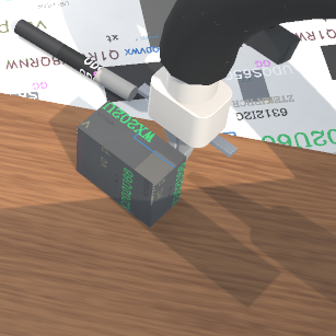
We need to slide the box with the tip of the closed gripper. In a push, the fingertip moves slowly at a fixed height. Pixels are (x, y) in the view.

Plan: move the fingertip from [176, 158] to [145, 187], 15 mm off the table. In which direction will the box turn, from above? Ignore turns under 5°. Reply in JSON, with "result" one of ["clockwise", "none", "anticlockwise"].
{"result": "clockwise"}
